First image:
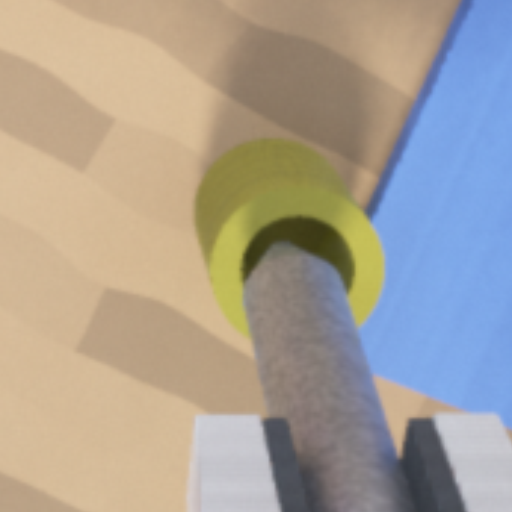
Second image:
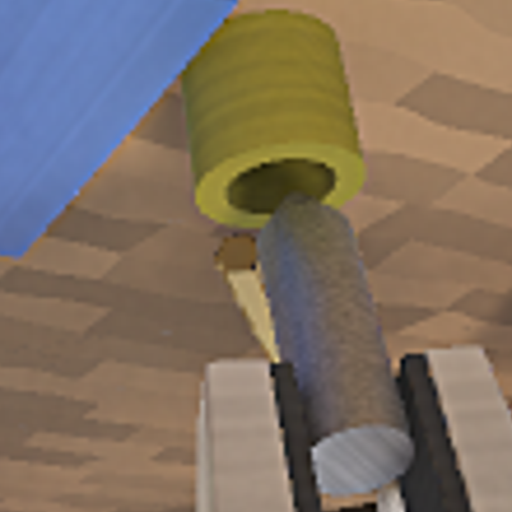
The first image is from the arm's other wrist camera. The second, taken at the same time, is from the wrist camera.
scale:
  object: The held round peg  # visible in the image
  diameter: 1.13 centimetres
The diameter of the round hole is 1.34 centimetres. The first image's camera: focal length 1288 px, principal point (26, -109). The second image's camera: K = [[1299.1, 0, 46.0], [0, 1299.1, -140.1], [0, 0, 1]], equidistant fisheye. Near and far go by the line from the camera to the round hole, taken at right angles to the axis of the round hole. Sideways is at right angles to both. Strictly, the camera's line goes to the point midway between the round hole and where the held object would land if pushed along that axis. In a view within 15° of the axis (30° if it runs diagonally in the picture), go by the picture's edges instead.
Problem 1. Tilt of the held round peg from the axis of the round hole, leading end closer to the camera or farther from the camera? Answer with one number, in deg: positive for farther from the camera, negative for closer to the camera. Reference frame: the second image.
20
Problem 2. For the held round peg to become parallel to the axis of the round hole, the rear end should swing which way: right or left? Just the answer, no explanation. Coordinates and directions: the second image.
Left
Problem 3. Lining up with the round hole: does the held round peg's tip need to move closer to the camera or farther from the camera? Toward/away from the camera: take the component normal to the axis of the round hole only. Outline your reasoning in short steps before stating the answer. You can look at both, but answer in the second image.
The second image: leading end at (295, 201), round hole at (280, 187)
The first image: leading end at (281, 251), round hole at (297, 270)
Let g be the gap along the axis, d the offset away from the second image's camera, and s the offset to the right in the second image
s ≈ 1.4 mm
In the second image it looks 2.0 mm out along the axis: 0.88 g + 0.48 d = 2.0
In the first image it looks -2.6 mm out along the axis: 0.42 g - 0.89 d - 0.18 s = -2.6
Solving: g = 0.7 mm, d = 3.0 mm
=> Closer
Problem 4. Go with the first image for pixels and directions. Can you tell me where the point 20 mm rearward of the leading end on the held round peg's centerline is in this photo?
(317, 386)
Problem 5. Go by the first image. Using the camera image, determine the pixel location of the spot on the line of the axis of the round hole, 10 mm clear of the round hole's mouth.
(314, 307)
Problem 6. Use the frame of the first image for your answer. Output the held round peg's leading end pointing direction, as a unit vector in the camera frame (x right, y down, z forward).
[-0.01, -0.44, 0.90]
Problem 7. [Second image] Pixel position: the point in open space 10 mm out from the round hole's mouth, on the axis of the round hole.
(292, 262)
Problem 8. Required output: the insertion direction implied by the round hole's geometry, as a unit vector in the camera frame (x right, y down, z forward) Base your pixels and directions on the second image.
[-0.04, -0.72, 0.69]
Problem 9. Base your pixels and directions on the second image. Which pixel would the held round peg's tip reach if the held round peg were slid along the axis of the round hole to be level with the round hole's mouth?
(294, 196)
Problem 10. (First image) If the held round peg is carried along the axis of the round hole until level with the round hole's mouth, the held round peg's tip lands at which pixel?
(280, 249)
